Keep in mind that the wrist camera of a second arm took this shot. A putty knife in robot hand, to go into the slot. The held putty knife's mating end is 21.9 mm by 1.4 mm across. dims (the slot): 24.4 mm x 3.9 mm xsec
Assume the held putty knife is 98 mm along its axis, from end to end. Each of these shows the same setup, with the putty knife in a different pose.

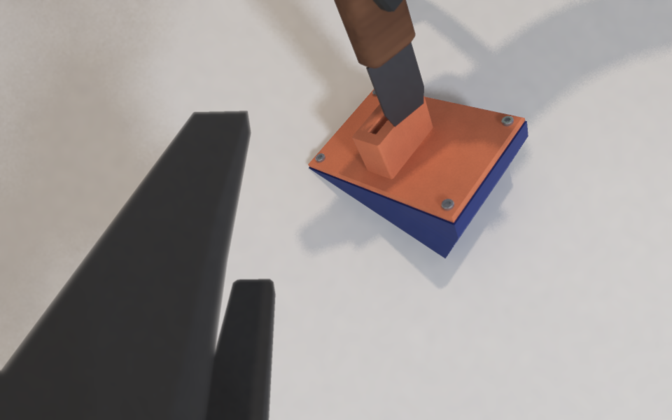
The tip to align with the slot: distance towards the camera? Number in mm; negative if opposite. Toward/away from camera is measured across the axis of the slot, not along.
-9.9
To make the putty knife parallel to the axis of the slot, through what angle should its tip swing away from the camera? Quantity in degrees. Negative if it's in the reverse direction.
2.1
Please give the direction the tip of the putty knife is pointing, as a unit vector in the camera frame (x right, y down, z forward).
[0.36, 0.62, 0.69]

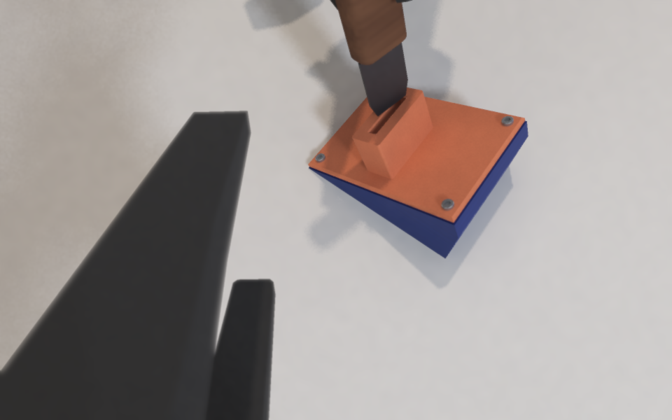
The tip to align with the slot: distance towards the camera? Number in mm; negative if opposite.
4.0
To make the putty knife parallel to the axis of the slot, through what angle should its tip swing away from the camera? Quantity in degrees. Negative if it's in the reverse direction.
-6.1
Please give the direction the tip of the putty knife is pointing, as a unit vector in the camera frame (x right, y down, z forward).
[0.25, 0.55, 0.80]

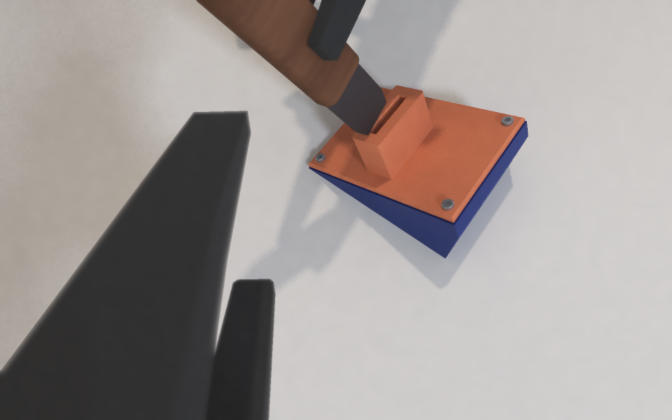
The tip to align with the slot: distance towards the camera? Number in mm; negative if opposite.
-4.8
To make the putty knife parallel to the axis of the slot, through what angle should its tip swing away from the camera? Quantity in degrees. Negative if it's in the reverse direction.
-13.5
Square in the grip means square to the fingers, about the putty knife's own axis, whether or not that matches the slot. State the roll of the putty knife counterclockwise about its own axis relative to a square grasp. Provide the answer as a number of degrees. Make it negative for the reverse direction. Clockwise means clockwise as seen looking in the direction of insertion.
-10.7
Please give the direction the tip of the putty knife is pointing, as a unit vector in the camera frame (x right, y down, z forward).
[0.53, 0.31, 0.79]

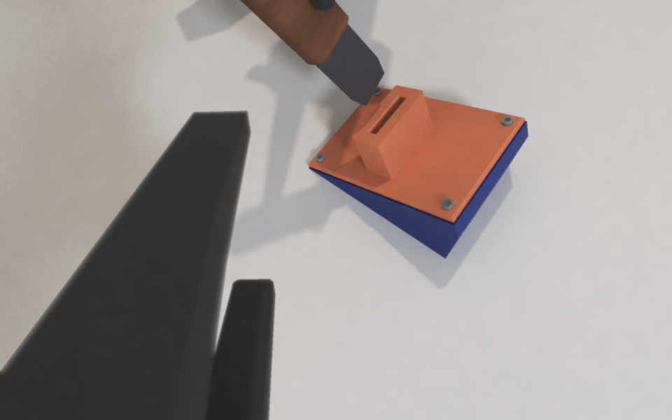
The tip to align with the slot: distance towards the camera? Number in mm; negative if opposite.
4.2
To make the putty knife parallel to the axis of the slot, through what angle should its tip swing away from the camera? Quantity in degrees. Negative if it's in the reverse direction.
-4.2
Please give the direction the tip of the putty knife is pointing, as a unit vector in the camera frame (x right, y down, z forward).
[0.61, 0.41, 0.68]

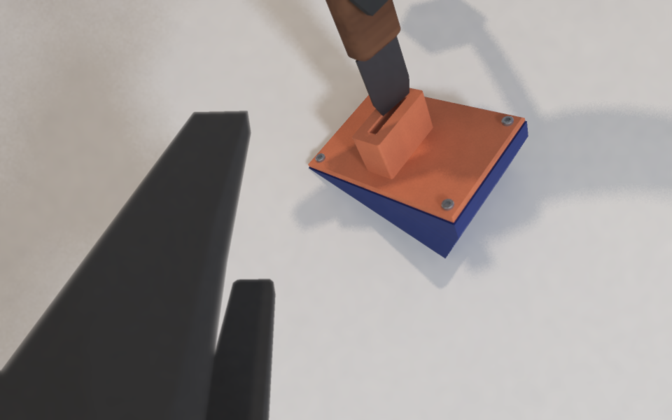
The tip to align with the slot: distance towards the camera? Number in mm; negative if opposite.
4.2
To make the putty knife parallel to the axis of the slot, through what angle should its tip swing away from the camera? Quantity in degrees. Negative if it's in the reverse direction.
0.1
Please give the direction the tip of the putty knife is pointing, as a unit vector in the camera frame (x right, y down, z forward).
[0.36, 0.60, 0.72]

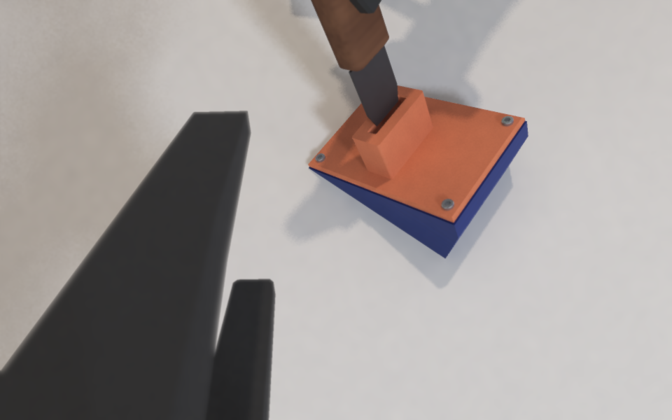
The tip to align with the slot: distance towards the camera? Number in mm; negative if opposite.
0.0
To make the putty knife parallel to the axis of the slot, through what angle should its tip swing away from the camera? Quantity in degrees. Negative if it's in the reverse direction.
0.0
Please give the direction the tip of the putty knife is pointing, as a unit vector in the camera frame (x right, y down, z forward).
[0.35, 0.60, 0.72]

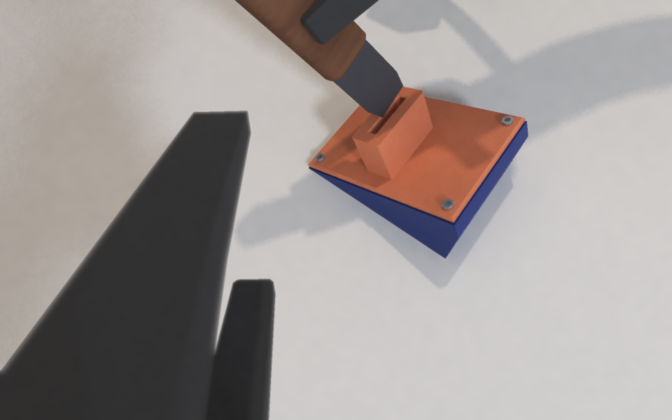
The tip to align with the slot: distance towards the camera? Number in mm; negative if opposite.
3.3
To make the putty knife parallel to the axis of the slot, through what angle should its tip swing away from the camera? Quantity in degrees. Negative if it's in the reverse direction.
-3.0
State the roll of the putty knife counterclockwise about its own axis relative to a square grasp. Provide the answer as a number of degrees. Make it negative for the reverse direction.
13.5
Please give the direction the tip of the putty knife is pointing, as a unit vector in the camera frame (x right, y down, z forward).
[0.65, 0.40, 0.64]

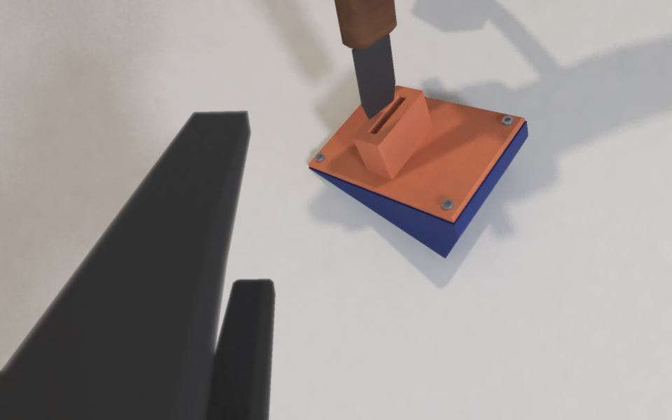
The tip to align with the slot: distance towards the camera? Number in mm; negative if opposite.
-5.7
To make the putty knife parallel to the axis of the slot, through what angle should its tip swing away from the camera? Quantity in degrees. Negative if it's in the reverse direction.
8.0
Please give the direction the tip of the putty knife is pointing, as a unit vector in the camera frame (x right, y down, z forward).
[0.20, 0.74, 0.64]
